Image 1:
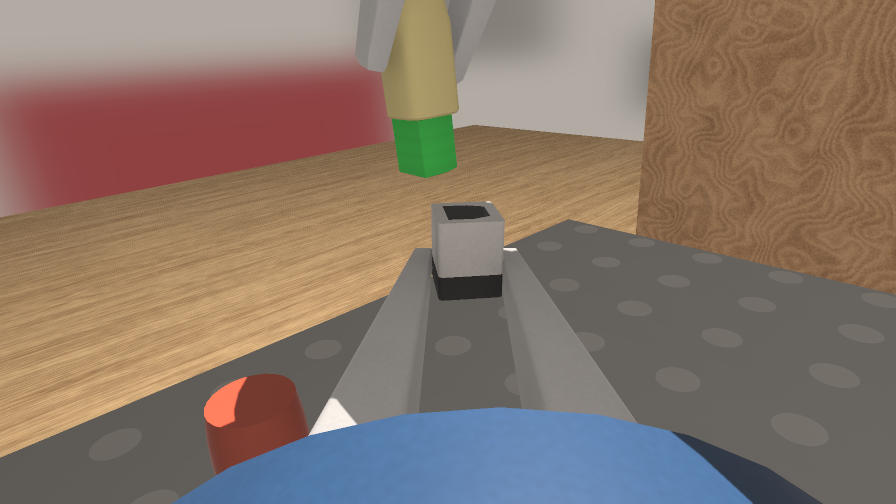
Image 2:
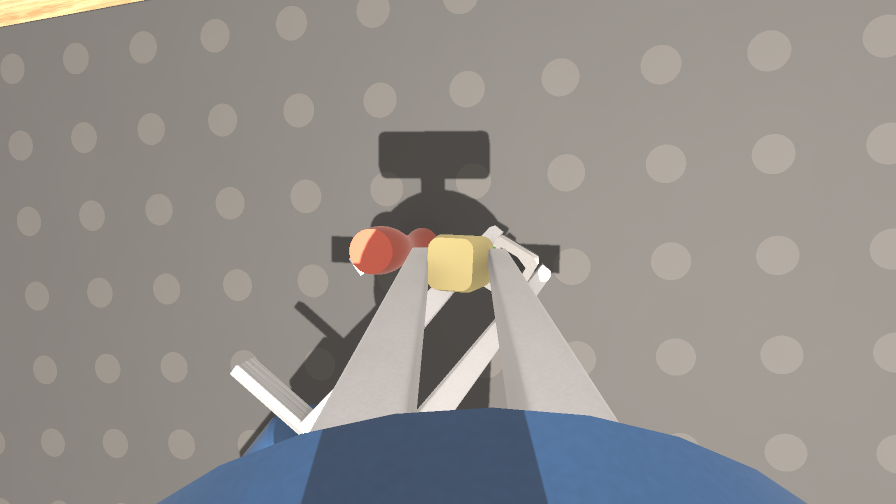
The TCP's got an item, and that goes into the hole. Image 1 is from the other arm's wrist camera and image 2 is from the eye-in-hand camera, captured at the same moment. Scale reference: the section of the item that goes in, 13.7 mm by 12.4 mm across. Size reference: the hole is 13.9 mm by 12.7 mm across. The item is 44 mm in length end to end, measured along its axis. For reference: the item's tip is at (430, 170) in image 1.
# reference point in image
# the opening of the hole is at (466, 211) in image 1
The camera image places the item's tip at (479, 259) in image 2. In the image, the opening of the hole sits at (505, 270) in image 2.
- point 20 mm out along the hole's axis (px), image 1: (467, 144)
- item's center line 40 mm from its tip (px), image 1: (411, 18)
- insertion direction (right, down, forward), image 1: [0.00, 0.93, 0.38]
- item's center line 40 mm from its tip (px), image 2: (453, 263)
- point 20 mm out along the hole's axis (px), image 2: (502, 276)
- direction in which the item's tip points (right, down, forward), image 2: [0.24, -0.03, 0.97]
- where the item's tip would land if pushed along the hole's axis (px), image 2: (482, 256)
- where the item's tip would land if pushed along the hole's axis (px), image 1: (430, 213)

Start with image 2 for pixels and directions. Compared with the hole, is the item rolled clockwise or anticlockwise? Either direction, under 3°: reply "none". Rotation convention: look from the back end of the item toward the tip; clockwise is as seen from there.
anticlockwise

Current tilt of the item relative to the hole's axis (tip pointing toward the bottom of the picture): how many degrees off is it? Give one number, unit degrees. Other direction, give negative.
+3.4

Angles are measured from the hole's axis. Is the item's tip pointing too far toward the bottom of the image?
Yes

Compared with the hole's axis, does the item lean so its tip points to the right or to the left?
right

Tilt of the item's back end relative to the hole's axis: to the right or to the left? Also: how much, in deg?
left, 5.2°

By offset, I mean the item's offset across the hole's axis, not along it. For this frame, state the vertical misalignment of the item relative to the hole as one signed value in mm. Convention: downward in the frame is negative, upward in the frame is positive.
+5 mm
